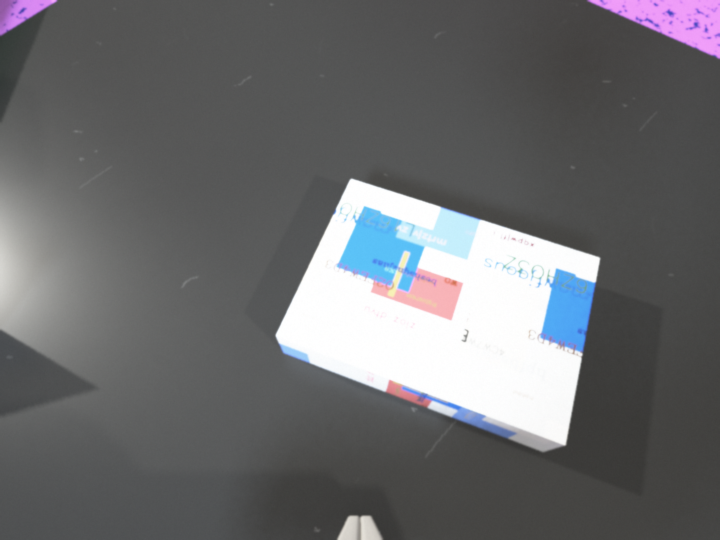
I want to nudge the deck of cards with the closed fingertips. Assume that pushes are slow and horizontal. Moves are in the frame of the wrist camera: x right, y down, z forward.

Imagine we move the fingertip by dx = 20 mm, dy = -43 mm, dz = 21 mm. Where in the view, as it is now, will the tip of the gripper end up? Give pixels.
(425, 357)

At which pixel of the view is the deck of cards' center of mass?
(440, 305)

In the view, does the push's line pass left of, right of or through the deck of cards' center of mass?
Through it

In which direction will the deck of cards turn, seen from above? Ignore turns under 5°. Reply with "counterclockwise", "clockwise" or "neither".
neither
